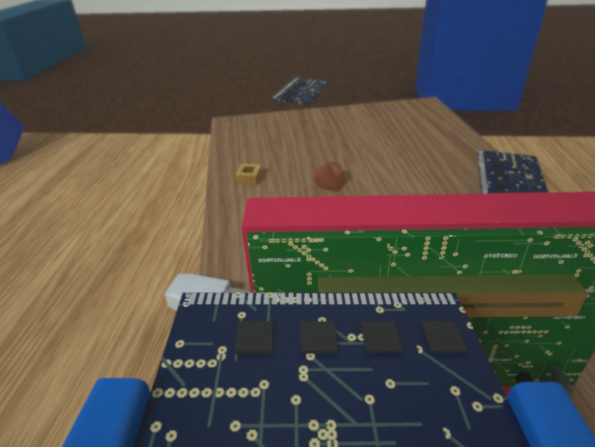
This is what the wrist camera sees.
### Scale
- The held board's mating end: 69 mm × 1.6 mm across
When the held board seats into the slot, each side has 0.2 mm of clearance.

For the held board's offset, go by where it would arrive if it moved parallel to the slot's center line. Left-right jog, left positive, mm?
-33 mm

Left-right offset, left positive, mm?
33 mm

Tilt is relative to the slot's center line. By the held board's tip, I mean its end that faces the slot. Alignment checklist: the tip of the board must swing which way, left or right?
right

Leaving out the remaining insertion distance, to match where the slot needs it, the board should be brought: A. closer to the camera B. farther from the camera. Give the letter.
B

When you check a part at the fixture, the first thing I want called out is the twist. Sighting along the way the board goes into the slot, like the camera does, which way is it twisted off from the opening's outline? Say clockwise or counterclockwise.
clockwise

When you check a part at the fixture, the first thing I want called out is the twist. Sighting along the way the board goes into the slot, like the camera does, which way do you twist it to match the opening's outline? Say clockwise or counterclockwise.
counterclockwise

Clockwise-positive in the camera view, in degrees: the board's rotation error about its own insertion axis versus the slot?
3.2°

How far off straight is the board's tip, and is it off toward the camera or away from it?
3.5°, away from the camera

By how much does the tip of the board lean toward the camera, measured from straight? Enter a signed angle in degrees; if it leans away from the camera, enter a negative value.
-3.5°
